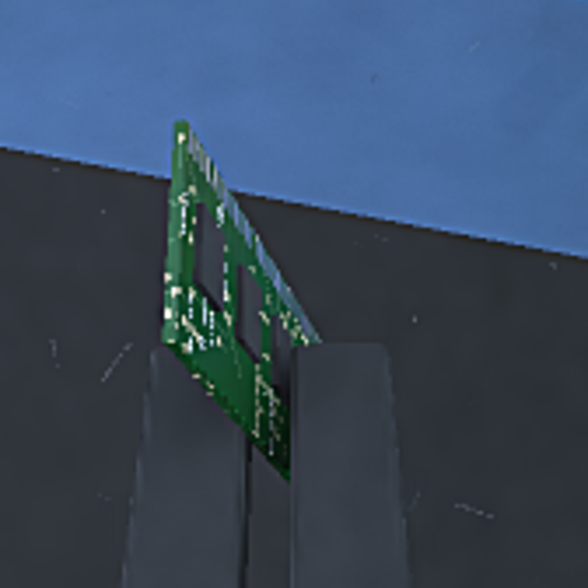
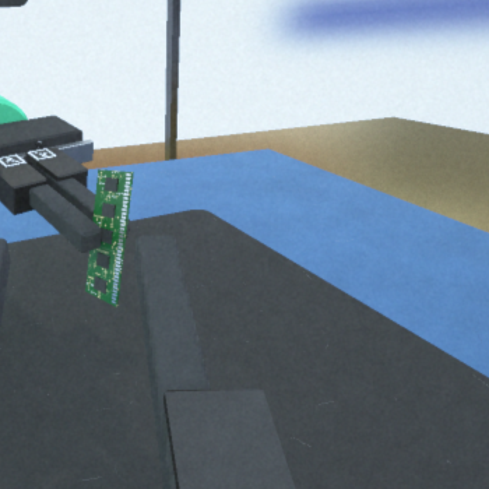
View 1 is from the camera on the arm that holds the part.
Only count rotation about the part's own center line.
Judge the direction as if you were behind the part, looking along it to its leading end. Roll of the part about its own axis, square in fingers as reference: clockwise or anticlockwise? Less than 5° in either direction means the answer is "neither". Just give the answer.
anticlockwise
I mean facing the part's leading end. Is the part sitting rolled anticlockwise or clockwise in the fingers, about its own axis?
clockwise
